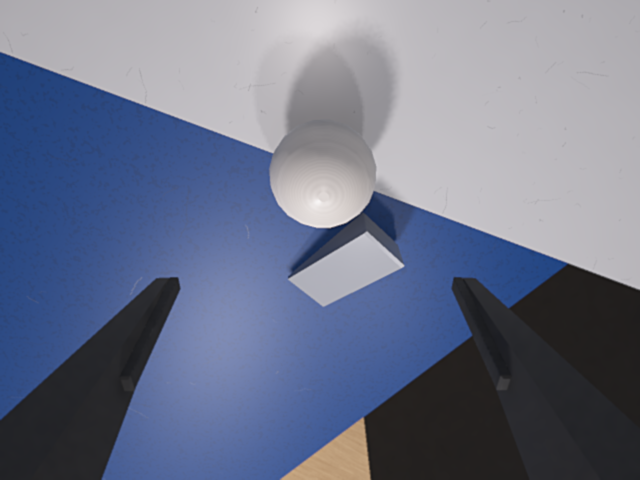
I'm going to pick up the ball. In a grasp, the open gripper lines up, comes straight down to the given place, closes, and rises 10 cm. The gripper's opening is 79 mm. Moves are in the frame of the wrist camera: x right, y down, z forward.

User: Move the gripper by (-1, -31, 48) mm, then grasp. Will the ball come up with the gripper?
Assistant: No

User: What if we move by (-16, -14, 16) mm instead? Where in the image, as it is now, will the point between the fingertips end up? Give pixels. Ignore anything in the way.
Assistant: (267, 234)

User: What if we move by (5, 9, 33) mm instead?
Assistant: (330, 296)

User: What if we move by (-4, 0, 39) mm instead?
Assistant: (306, 272)

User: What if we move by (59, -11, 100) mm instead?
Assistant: (430, 242)

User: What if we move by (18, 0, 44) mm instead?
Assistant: (362, 272)

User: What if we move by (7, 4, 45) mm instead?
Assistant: (334, 281)

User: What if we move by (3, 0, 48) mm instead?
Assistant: (325, 270)

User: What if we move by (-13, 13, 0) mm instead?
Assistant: (272, 328)
